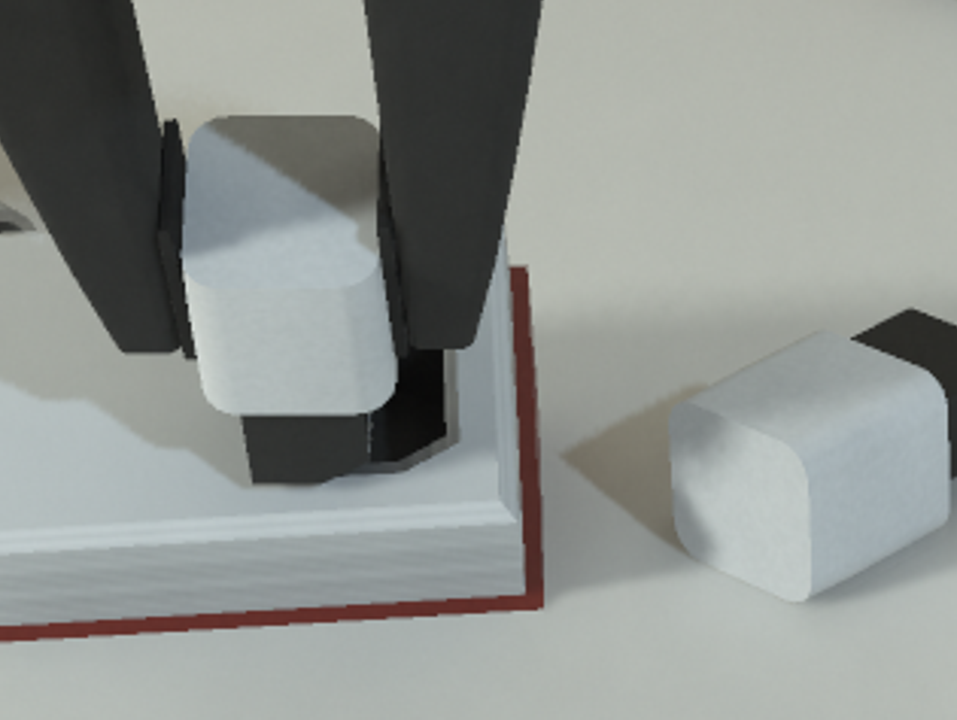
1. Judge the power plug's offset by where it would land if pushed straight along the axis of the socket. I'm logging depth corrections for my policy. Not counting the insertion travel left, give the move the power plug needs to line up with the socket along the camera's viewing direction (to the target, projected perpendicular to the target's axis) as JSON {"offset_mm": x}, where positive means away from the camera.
{"offset_mm": 2.5}
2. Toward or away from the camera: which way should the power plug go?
Away from the camera
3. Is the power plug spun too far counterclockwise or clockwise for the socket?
Clockwise
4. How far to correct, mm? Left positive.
-6.1 mm
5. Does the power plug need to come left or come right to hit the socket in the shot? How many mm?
Right, 6.1 mm
